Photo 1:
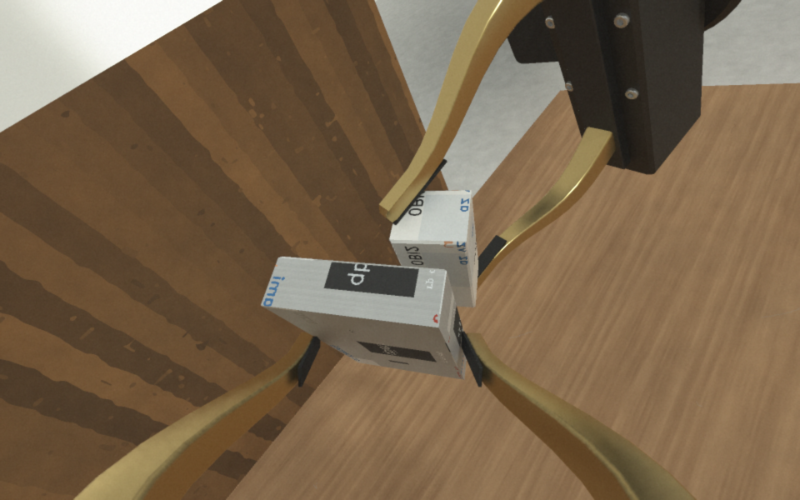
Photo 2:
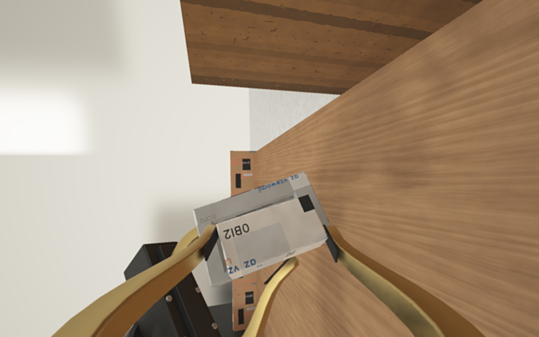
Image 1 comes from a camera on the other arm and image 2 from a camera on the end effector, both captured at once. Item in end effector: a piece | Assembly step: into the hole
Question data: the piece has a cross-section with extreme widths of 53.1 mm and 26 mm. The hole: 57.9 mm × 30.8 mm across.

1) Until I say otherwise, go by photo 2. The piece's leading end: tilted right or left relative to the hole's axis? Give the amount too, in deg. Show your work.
Leading end at (270, 241)
20 mm back along its center line: (272, 232)
If it were straight, that would be at (270, 234)
The difference has a component of 2.1 px right
At about 1.9 px/mm, that's 2.1 / 1.9 = 1.1 mm
Its rear end leans asin(1.1 / 20) = 3° that way, so its leading end points left
Final answer: Left, 3 degrees
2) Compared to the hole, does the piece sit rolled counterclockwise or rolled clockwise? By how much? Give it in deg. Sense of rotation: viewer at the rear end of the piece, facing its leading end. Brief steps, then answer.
Across its leading end, its midline runs from (228, 255) to (308, 227)
Matched to the hole, that would run from (228, 256) to (308, 226)
So it's rolled about 1° clockwise
Final answer: Clockwise, 1 degree
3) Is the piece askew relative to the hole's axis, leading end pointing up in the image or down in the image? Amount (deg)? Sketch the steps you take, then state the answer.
Leading end at (270, 241)
20 mm back along its center line: (272, 232)
If it were straight, that would be at (270, 234)
The difference has a component of 2.1 px up in the image
At about 1.93 px/mm, that's 2.1 / 1.93 = 1.1 mm
Its rear end leans asin(1.1 / 20) = 3° that way, so its leading end points down in the image
Final answer: Down, 3 degrees
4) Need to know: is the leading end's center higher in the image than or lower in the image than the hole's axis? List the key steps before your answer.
Leading end at (270, 241), hole at (262, 229)
Gap along the axis ≈ 13.8 mm
Pushed straight in, it lands at (270, 244)
Its miss has a component of 15.5 px down in the image
Scale that way ≈ 1.55 px/mm
Offset = 15.5 / 1.55 = 10.0 mm
Final answer: Lower
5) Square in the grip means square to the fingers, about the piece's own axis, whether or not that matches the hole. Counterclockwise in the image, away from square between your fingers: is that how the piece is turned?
Yes
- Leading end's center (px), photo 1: (437, 279)
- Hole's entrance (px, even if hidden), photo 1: (403, 309)
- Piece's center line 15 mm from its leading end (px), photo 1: (442, 246)
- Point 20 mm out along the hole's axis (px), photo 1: (412, 261)
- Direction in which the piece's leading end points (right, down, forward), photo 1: [-0.17, 0.85, -0.49]
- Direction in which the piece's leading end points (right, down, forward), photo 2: [-0.06, 0.49, 0.87]
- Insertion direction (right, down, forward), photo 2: [0.00, 0.45, 0.90]
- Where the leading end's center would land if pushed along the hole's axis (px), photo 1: (432, 313)
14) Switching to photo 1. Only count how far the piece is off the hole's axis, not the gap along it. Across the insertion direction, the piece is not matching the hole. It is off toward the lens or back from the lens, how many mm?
Toward the lens, 1.4 mm.
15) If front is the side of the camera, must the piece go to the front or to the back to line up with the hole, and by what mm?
To the back, 1.4 mm.
